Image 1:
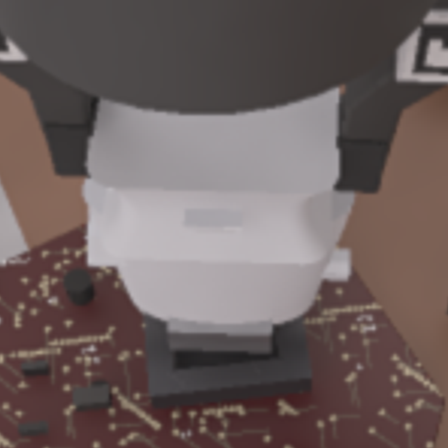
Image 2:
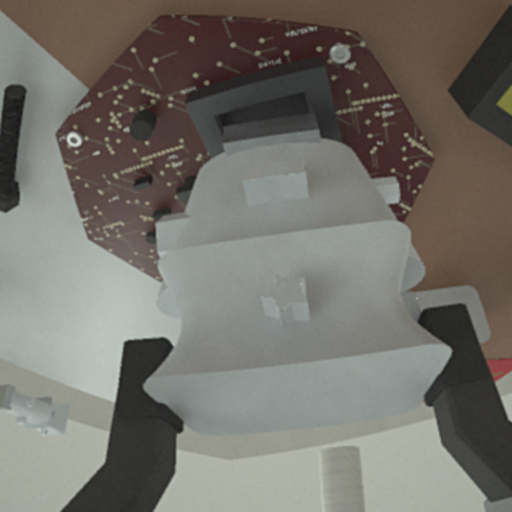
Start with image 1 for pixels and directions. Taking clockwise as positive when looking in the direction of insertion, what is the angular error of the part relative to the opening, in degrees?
8.2°
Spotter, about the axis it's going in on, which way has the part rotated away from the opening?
Clockwise
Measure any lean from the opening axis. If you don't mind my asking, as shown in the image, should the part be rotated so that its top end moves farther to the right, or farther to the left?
Its top end should move 2.6° farther to the left.
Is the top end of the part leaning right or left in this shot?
Right.
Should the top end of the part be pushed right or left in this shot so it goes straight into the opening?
Left.
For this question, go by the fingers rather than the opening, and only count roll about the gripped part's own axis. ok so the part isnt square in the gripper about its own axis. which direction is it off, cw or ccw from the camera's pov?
ccw
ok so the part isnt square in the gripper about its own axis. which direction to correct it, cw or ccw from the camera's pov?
cw
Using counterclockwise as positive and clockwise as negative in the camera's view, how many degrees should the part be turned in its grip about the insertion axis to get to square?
-1.8°
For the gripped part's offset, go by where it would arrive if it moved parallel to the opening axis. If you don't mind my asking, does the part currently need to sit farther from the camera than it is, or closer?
farther
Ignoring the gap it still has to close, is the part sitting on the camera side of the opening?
Yes
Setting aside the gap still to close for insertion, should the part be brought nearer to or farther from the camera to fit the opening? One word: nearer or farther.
farther
